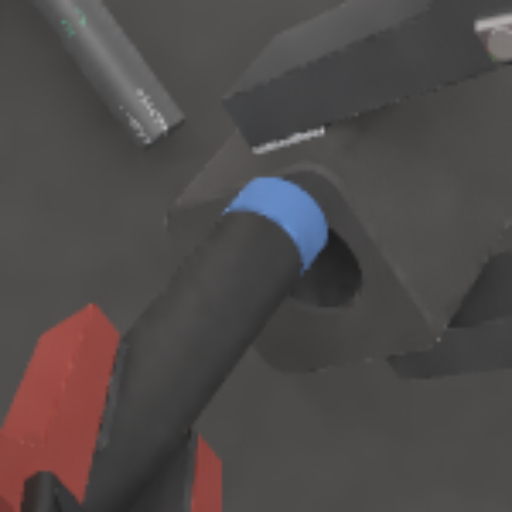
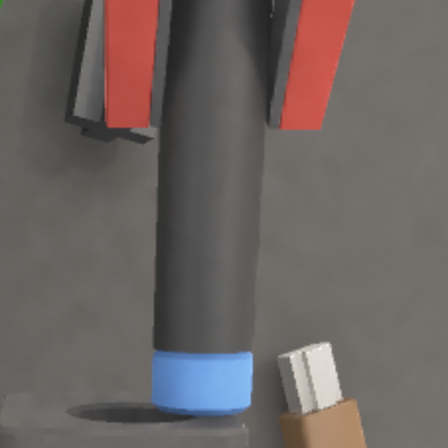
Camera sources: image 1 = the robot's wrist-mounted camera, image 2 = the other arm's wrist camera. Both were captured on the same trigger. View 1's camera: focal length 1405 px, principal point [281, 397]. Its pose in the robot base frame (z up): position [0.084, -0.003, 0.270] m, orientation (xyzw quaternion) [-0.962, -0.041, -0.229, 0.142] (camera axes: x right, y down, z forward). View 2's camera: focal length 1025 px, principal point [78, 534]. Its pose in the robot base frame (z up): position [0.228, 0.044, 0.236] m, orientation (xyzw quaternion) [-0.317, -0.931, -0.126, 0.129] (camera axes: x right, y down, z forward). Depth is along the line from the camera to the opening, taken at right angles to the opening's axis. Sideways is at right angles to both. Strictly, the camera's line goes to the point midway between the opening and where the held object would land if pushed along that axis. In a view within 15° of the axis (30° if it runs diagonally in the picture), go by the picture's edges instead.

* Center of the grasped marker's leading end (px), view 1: [286, 213]
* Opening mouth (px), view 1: [302, 263]
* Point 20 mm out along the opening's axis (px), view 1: [244, 342]
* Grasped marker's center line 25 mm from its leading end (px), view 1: [208, 314]
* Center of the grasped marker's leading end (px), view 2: [200, 408]
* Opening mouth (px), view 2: [133, 412]
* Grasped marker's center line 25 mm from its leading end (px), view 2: [207, 244]
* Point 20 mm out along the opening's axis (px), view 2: [136, 285]
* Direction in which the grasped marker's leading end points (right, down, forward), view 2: [-0.01, 0.96, 0.27]
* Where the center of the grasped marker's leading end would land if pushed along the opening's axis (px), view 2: [200, 417]
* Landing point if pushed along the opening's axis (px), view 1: [290, 208]
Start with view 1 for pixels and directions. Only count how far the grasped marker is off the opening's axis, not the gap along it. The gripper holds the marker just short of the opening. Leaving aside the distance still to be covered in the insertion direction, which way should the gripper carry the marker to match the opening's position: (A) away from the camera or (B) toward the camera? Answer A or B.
A
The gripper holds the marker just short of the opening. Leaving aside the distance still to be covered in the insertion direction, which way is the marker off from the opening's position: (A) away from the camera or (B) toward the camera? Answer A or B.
B
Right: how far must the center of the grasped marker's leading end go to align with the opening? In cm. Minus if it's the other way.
0.7
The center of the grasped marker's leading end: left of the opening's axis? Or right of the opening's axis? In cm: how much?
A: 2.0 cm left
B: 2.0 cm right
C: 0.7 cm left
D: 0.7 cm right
C
